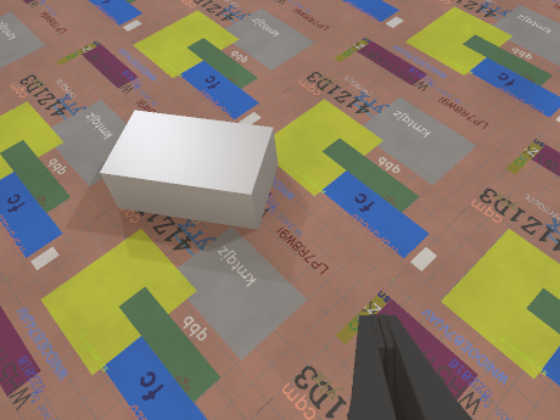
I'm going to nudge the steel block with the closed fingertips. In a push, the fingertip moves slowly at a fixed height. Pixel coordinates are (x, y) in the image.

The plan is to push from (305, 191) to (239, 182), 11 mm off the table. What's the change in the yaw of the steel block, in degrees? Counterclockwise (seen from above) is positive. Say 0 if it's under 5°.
0

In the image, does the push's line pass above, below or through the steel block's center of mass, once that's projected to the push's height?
Through it
